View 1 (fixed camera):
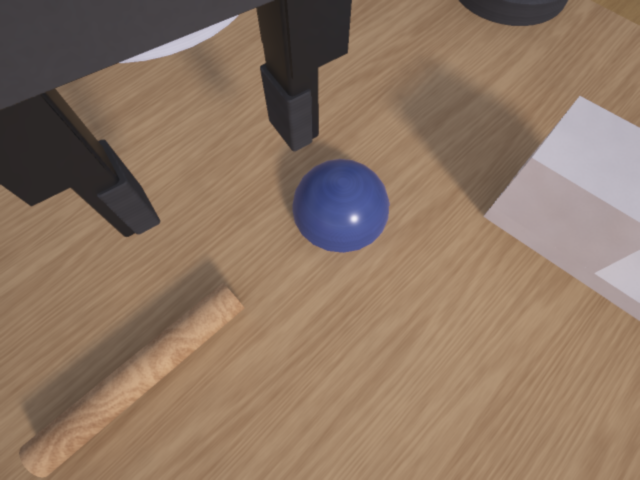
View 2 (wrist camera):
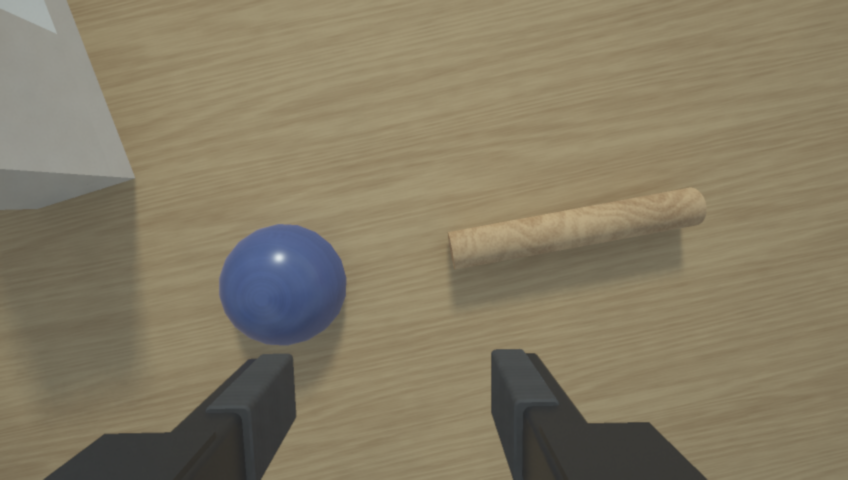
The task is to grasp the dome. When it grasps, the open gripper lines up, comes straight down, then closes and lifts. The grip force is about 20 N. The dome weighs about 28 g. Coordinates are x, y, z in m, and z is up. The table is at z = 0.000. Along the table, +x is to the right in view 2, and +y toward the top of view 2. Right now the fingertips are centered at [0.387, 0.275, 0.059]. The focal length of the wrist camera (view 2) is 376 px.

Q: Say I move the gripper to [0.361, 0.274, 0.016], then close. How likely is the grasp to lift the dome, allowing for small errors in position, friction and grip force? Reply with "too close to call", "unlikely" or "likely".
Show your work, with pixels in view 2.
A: Open fingertips: [267, 338] and [412, 335]
Their height above the table: 0.016 m
Way in: a finger hits the dome at [253, 322].
Answer: unlikely

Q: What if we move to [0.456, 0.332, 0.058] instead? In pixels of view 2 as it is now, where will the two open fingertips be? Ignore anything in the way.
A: [512, 207] and [715, 204]
